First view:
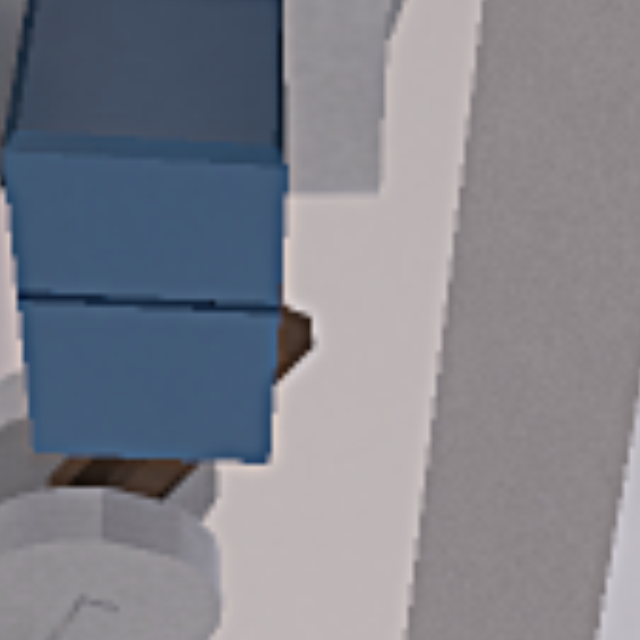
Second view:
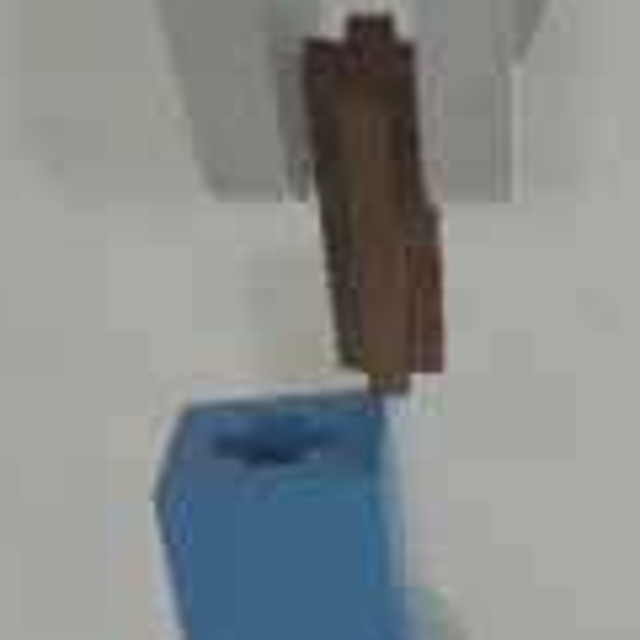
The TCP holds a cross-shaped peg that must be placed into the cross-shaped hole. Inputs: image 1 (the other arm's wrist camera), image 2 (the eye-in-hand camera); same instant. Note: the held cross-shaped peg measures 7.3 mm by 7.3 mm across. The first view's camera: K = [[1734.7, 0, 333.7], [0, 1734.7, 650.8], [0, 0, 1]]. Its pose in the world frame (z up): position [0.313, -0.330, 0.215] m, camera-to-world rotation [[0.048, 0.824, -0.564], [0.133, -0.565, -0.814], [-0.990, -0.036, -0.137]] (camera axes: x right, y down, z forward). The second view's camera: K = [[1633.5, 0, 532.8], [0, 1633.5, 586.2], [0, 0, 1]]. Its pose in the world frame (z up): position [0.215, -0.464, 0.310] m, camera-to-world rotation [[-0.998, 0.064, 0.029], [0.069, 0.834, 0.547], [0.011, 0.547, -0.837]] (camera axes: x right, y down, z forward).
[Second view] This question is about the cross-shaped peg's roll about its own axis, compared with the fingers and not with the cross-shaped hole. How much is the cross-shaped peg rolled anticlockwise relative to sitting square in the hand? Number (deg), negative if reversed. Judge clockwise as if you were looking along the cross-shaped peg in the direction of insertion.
0
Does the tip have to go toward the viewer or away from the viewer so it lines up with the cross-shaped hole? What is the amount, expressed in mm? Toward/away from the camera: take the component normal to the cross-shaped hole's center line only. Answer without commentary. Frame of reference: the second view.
Toward, 6.2 mm
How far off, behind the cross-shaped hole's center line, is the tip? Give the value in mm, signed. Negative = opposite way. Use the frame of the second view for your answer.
+6.2
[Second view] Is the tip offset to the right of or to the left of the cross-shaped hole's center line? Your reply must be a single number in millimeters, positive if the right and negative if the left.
+8.8
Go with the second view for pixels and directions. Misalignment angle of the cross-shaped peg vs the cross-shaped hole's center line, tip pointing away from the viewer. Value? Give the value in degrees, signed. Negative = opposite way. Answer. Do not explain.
+30
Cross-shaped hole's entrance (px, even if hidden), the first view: (158, 372)
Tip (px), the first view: (270, 312)
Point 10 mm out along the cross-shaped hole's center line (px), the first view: (160, 473)
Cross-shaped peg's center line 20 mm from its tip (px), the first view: (131, 460)
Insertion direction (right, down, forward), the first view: [0.07, -0.57, -0.82]
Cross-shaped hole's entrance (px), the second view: (275, 437)
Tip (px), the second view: (393, 359)
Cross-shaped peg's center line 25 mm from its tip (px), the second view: (369, 86)
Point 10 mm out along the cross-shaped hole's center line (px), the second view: (252, 297)
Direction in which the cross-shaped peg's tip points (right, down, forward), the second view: [-0.02, 0.51, 0.86]
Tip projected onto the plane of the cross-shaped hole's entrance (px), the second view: (396, 387)
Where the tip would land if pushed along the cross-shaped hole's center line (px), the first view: (271, 289)
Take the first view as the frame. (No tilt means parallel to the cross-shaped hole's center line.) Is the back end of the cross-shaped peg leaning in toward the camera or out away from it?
away
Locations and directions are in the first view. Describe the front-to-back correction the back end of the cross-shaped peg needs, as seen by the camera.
Leaning toward the camera
